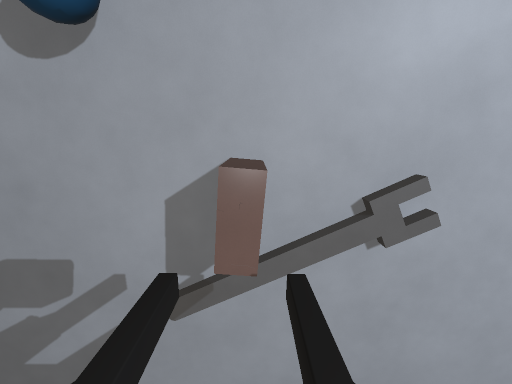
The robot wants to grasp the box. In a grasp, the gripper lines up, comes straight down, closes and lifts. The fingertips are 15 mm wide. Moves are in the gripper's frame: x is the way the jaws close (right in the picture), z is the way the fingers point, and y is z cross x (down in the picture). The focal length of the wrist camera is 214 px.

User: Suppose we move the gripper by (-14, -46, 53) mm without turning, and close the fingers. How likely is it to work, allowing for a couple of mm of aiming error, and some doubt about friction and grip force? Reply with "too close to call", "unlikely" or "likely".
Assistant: unlikely

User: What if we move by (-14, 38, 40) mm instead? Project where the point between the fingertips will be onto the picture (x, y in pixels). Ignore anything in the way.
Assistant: (218, 294)

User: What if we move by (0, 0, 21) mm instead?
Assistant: (235, 263)
